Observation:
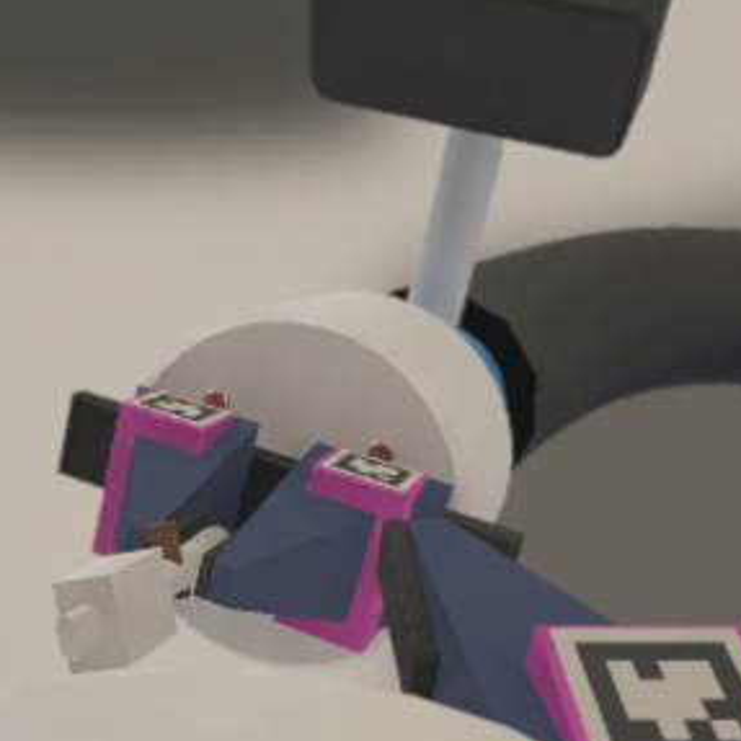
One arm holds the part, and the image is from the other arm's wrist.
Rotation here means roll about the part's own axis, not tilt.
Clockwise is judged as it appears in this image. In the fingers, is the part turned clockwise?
No
